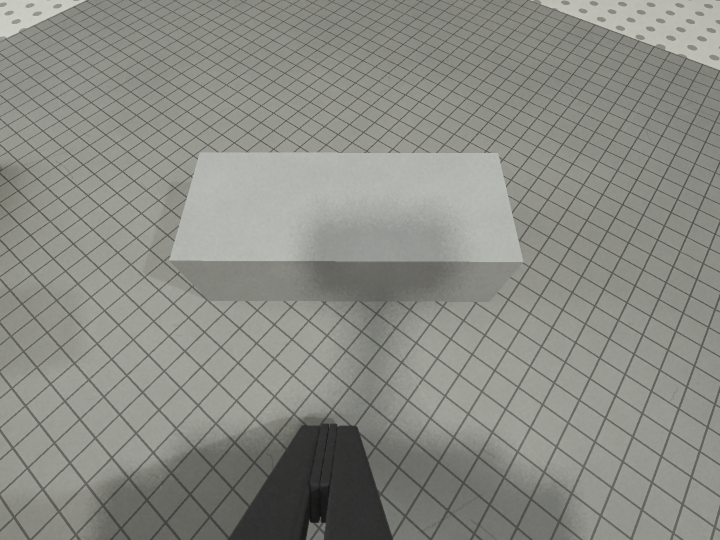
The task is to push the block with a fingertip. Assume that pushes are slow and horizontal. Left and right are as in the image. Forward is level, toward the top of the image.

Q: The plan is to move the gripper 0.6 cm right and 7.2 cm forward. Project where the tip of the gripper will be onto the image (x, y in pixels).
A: [349, 248]

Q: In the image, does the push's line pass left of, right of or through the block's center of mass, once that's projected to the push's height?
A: Through it

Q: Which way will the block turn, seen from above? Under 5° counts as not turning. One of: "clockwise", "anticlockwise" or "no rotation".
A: no rotation
